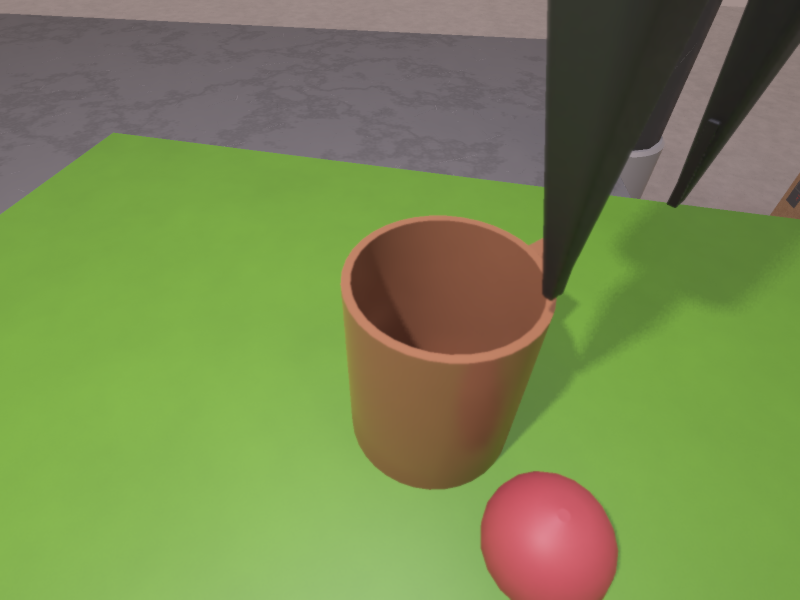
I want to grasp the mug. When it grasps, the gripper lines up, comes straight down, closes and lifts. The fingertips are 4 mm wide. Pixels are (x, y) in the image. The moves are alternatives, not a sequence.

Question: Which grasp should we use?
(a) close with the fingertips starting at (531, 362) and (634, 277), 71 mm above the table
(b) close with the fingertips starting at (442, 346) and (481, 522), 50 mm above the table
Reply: (b)

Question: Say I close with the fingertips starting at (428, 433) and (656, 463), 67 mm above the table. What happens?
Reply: The fingers miss it, and close on air.

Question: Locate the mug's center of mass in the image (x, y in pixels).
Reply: (446, 359)

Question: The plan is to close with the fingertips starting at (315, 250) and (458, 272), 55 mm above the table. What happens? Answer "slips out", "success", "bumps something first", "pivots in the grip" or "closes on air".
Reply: closes on air

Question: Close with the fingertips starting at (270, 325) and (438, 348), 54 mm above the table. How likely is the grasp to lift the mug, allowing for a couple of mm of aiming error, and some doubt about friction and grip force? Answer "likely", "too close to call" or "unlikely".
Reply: likely

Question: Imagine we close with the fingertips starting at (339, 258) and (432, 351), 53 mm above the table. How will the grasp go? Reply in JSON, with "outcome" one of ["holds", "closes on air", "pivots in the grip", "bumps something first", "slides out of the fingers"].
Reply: {"outcome": "holds"}

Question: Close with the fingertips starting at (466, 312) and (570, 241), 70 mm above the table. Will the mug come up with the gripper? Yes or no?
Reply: Yes
